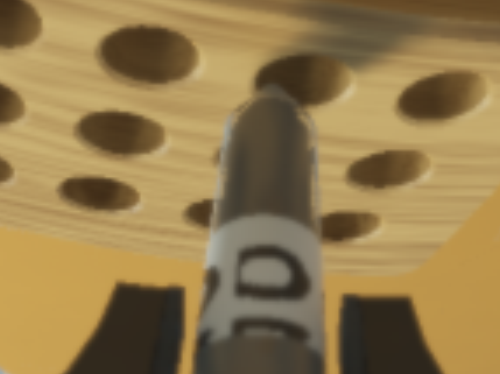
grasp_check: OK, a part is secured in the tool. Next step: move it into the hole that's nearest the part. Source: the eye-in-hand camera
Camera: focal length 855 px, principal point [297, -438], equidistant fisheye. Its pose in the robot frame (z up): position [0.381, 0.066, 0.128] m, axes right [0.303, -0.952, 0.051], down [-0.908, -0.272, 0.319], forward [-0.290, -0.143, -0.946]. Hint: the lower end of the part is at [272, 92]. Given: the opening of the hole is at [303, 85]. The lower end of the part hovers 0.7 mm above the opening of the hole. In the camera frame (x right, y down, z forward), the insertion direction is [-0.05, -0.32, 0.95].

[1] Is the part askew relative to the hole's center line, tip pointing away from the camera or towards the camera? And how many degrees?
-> Away, 21.8 degrees
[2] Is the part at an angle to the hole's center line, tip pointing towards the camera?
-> No
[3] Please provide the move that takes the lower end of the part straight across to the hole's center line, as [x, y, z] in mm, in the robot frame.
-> [1.7, -3.9, 0.0]
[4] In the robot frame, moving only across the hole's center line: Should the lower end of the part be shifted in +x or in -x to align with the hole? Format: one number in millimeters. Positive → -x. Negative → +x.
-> -1.7
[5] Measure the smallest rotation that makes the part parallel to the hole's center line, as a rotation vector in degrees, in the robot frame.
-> [9, -20, 0]
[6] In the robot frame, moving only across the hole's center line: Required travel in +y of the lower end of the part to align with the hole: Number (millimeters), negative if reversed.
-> -3.9
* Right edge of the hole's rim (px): [351, 82]
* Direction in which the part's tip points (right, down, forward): [0.00, 0.05, 1.00]
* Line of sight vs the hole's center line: 53.8 degrees
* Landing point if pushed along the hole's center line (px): [272, 88]
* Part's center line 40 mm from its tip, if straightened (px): [284, 360]
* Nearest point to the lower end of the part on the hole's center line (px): [303, 89]
